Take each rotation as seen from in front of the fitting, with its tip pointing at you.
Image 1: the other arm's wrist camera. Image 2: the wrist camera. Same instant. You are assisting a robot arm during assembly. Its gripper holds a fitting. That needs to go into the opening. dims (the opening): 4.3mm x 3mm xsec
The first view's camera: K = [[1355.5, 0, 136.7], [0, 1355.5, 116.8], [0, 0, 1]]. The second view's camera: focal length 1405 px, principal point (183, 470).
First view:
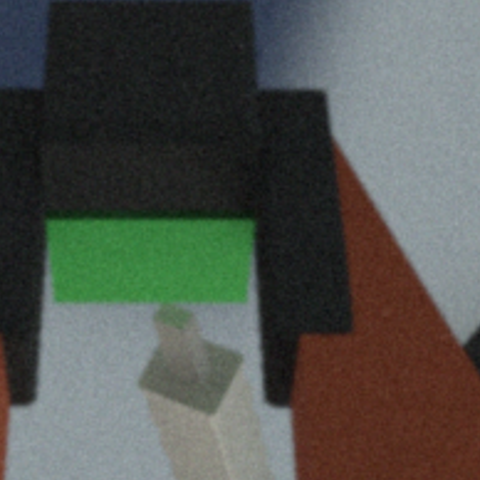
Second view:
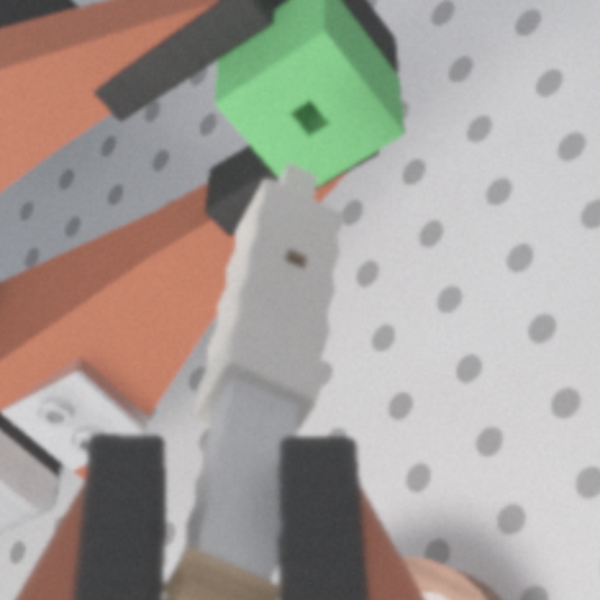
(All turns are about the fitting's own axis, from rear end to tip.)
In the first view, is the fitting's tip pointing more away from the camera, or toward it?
toward

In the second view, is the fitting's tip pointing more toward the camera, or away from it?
away

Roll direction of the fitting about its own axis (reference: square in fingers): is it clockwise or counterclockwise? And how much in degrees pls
counterclockwise, 25°
